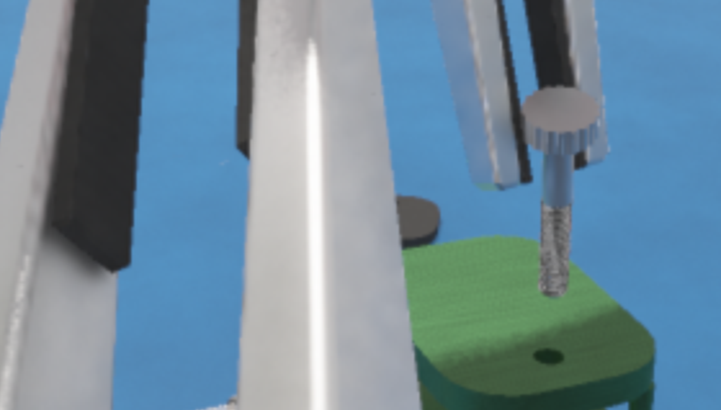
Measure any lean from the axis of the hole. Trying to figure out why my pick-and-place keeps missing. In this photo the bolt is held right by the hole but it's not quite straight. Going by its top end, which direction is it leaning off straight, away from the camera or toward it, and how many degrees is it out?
Toward the camera, 15°
